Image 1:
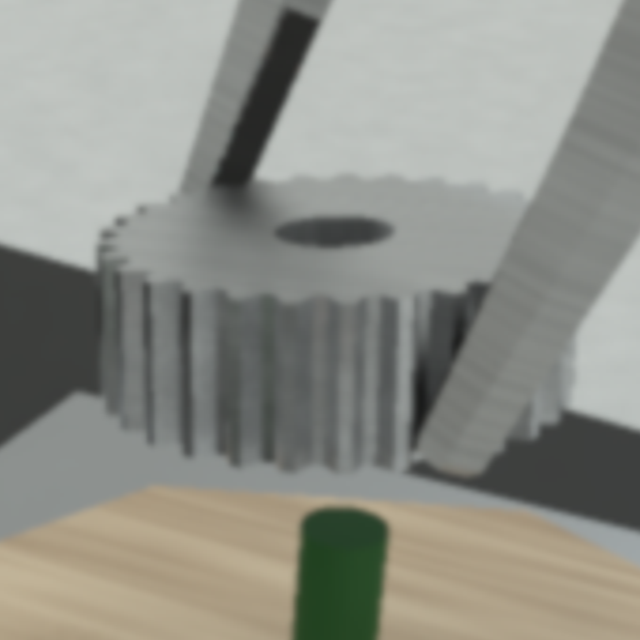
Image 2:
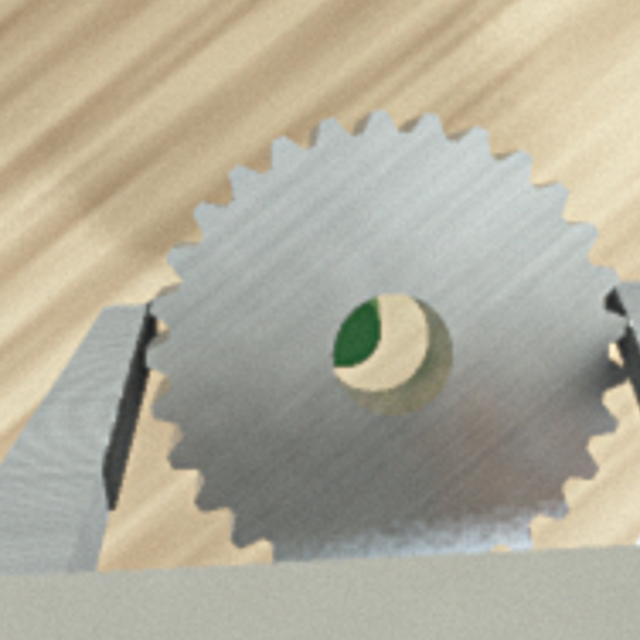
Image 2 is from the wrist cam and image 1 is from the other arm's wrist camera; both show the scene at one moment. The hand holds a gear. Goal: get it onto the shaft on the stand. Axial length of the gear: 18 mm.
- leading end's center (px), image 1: (331, 387)
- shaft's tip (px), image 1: (345, 527)
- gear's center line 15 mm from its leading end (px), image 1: (334, 255)
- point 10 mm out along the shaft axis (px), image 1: (352, 448)
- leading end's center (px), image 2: (374, 336)
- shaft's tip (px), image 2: (343, 329)
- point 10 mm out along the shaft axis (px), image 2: (341, 339)
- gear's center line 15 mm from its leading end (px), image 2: (390, 351)
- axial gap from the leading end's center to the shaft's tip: 15.9 mm
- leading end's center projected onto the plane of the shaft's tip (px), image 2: (374, 322)
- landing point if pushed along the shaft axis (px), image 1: (321, 512)
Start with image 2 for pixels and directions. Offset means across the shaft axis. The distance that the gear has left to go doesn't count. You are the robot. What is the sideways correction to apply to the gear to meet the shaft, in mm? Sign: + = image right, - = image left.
-4.0 mm
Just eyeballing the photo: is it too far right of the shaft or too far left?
It's too far right.
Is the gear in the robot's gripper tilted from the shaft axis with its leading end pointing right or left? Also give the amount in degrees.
left, 6.0 deg
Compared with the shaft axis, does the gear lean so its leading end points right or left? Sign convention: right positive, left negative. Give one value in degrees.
-6.0
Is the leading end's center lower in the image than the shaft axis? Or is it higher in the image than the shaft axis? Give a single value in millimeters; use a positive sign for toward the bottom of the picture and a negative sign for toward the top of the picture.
-1.0
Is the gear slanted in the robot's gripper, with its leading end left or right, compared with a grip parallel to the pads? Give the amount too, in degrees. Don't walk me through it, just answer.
left, 6.1 deg
